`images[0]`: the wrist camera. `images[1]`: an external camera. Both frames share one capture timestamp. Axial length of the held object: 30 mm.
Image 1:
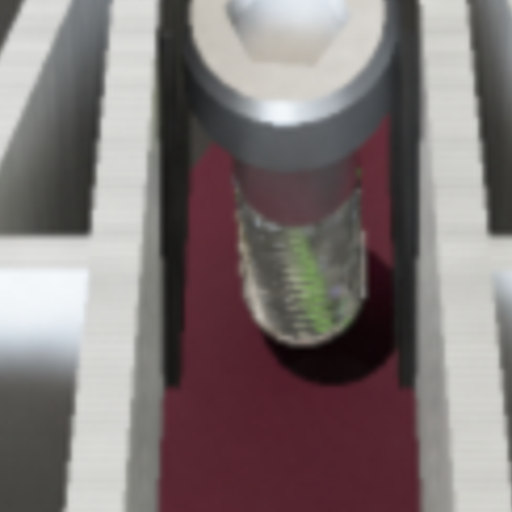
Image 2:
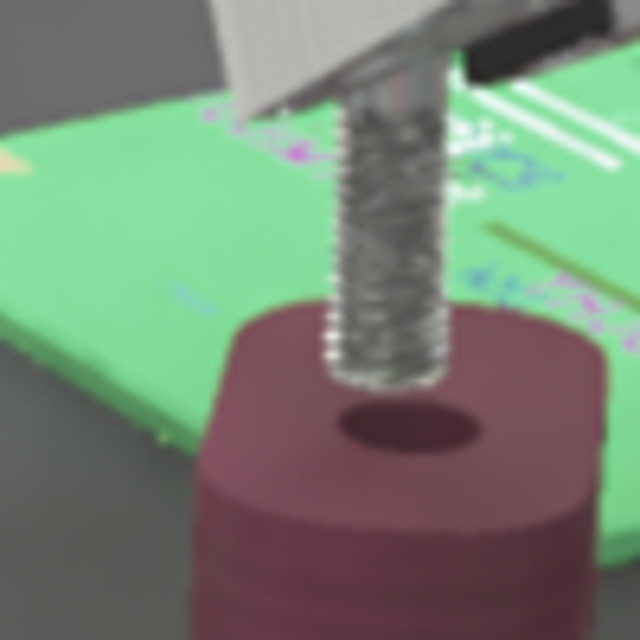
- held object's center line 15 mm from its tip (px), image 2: (393, 85)
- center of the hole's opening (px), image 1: (331, 311)
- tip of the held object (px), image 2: (387, 372)
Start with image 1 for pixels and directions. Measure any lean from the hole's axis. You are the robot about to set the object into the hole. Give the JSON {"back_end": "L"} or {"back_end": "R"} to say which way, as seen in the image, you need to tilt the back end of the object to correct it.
{"back_end": "R"}
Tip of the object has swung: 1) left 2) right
2
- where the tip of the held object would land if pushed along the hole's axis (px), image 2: (383, 429)
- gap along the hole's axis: 3.0 mm
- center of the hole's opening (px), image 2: (410, 426)
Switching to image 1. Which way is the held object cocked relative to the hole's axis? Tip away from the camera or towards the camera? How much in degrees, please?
towards, 2 deg
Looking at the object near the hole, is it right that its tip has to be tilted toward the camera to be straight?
No
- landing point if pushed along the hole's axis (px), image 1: (303, 307)
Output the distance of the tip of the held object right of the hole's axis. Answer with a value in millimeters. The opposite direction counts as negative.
-1.4
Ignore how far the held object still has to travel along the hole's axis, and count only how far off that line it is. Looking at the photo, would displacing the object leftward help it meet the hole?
No
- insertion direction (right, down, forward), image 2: [-0.06, 0.95, 0.31]
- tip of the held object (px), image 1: (303, 286)
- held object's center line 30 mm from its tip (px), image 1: (287, 14)
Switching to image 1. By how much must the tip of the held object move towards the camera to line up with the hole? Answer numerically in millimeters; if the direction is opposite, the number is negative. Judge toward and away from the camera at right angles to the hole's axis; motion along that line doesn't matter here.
0.1
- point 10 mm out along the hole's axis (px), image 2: (421, 237)
